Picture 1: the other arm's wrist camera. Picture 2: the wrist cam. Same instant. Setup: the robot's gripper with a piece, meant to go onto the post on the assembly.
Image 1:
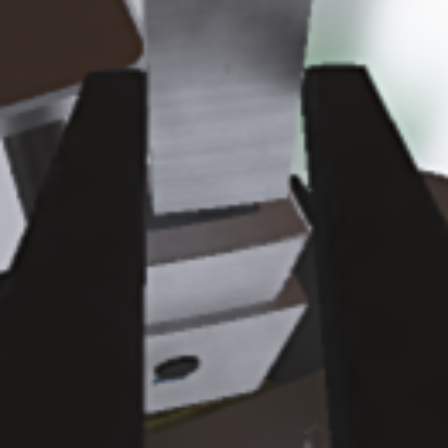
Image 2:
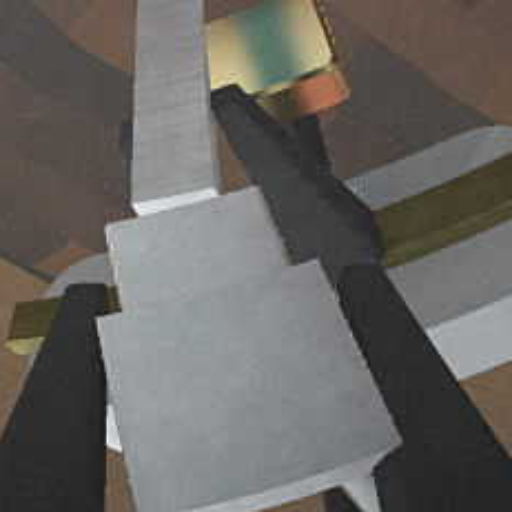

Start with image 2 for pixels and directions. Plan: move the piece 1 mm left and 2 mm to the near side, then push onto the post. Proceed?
No. That move goes the wrong way. Swing the piece's rear end 11 deg left, pivoting on its leading end. Roll it 10 deg counterclockwise, as seen from its rear end. Shift the piece 1 mm left and 2 mm to the far side. Then push it straight on.

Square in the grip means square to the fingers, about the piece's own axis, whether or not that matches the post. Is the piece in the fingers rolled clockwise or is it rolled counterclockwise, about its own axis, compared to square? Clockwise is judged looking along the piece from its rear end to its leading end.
Counterclockwise
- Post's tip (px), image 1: (217, 188)
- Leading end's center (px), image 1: (193, 204)
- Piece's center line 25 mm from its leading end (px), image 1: (151, 318)
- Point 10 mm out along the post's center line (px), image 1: (214, 236)
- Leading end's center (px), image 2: (187, 229)
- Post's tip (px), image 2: (176, 204)
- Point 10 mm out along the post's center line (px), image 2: (179, 265)
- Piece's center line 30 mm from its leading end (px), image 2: (255, 440)
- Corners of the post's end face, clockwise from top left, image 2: (131, 204), (214, 187), (222, 203), (141, 219)
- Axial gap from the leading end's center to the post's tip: 6 mm
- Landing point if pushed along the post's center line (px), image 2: (186, 195)
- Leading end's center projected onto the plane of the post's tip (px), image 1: (194, 177)

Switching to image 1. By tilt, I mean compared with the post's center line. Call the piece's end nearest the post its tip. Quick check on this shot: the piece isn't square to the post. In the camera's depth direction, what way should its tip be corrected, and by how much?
Toward the camera, 5°

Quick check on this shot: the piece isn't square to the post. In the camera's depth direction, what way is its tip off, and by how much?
Away from the camera, 5°
